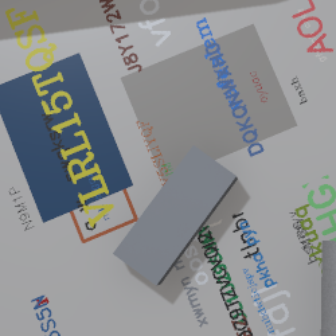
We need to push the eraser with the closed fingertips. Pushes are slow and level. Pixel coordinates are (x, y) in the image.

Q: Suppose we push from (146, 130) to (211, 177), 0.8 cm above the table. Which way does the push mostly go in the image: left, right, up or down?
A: right

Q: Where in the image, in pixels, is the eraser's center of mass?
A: (177, 215)

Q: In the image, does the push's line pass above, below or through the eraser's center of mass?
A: Above it

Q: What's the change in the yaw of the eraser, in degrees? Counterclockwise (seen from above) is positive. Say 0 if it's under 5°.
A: -41
